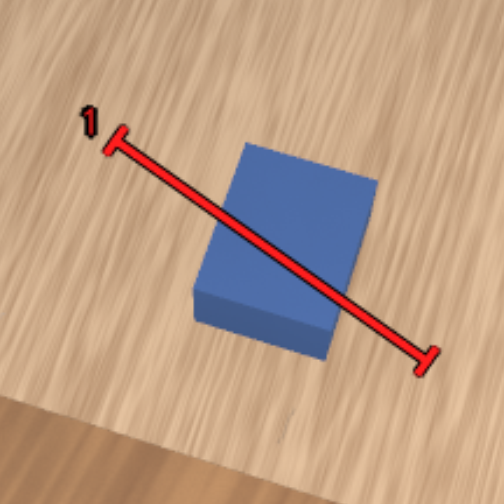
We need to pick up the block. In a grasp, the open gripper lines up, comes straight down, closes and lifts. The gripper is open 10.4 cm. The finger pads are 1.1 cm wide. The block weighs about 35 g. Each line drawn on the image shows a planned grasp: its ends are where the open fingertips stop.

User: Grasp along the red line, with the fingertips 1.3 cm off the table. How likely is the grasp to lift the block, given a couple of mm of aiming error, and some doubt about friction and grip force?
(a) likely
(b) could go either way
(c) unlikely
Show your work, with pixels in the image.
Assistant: Open fingertips: (115, 140) and (426, 361)
Way in: clear.
The fingers overlap it by 1.0 cm from their tips.
Width at the pads: 4.0 cm
Once gripped, the pads press on it about 15° from head-on.
Weight: about 35 g
Center of mass: (285, 251), 0.3 cm horizontally from the middle of where it's gripped
The pads can hold that.
Answer: a
